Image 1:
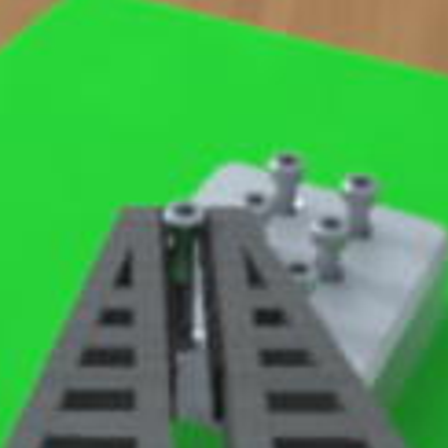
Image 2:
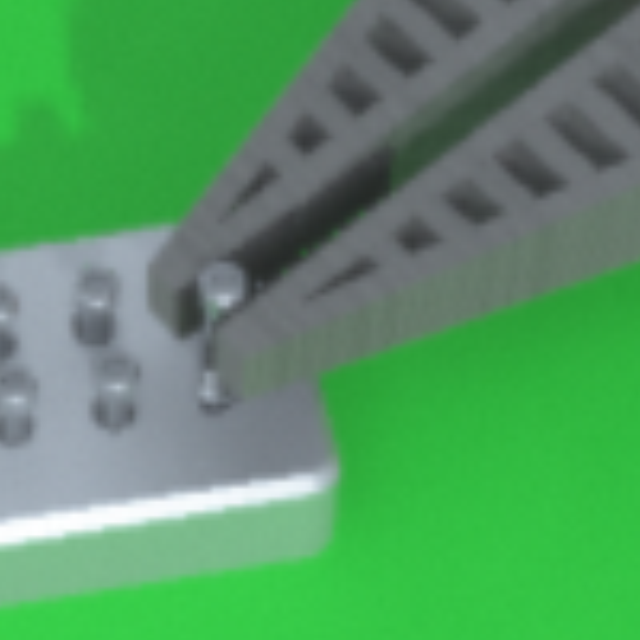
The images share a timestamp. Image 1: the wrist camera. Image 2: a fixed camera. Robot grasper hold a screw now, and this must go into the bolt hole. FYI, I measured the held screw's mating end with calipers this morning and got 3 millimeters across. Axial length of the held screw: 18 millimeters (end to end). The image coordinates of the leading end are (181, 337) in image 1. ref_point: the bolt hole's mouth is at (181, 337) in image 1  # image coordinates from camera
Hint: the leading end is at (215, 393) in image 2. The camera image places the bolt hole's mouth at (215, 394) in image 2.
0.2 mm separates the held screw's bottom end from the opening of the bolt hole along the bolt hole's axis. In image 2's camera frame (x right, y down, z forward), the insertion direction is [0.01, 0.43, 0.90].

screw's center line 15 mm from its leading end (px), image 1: (184, 234)
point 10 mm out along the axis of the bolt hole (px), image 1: (183, 270)
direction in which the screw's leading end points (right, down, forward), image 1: [0.02, 0.87, 0.49]
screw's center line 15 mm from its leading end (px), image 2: (221, 301)
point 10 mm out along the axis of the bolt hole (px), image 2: (219, 334)
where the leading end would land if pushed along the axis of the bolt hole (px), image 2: (215, 394)
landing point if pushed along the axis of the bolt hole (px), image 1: (181, 338)
